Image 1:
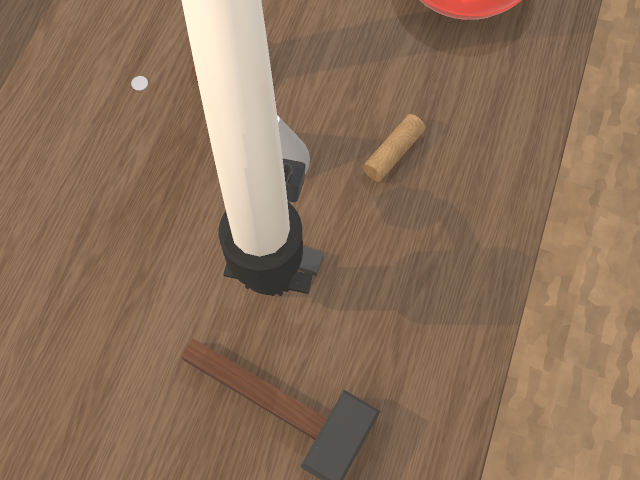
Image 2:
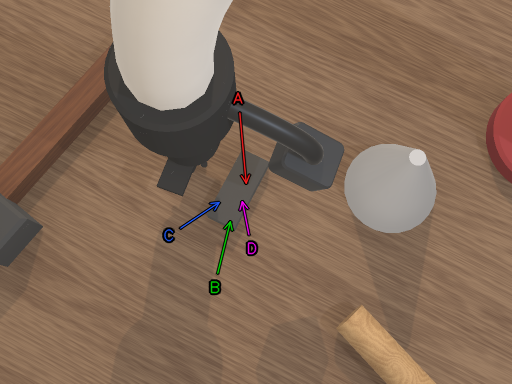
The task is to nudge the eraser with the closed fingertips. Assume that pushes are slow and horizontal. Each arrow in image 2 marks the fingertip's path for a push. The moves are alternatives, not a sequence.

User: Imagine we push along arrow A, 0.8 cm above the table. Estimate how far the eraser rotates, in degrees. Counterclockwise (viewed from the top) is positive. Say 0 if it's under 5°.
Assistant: -14

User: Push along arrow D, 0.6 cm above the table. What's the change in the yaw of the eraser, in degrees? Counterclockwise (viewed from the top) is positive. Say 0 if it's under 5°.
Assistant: -11
